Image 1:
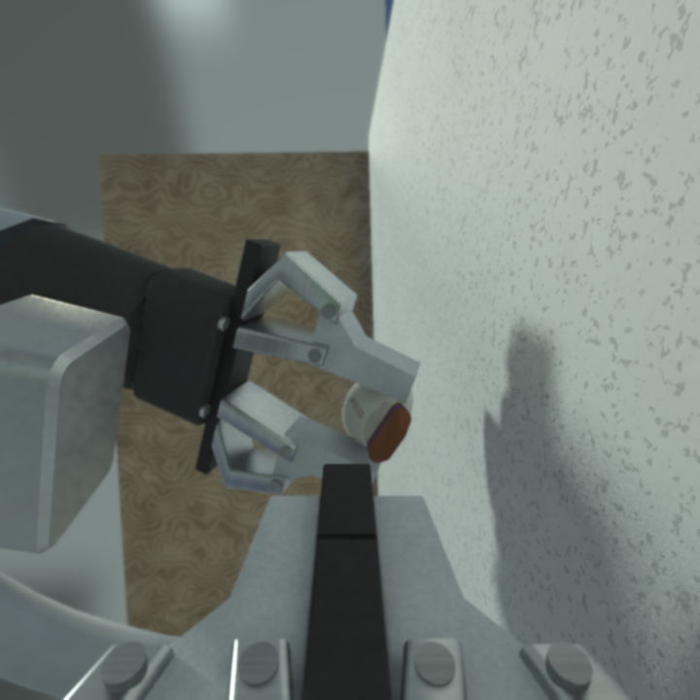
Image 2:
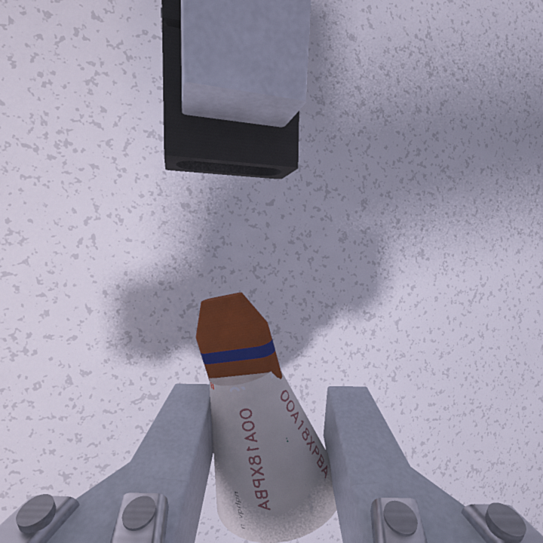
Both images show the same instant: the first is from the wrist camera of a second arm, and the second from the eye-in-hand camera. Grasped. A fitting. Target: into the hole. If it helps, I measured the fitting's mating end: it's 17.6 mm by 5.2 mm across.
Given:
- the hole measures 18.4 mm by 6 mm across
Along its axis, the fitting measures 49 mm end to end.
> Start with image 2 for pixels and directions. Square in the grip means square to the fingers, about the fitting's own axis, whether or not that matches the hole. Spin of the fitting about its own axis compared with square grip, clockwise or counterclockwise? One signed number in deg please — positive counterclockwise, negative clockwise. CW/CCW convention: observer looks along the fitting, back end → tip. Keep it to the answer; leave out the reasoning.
16.3
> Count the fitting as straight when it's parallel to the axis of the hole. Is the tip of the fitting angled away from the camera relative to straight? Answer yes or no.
no
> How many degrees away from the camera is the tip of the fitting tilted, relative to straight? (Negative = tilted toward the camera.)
-2.0°
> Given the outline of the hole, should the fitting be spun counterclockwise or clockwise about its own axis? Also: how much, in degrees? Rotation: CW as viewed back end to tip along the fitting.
clockwise, 34.4 degrees
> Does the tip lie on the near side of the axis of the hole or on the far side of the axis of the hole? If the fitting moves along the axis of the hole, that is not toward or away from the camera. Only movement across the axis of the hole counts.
far side
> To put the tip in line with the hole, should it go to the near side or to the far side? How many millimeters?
near side, 12.2 mm
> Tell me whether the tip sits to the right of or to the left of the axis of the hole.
left
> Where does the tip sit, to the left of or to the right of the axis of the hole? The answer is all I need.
left
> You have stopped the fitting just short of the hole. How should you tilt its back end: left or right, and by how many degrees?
Left, 15.8°
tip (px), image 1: (393, 444)
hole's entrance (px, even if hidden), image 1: (346, 508)
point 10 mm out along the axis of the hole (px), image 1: (346, 478)
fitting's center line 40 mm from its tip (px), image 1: (379, 412)
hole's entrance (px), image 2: (230, 168)
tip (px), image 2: (221, 297)
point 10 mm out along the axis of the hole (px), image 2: (230, 226)
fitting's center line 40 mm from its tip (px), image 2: (267, 456)
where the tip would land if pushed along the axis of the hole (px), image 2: (221, 183)
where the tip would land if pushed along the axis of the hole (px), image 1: (405, 508)
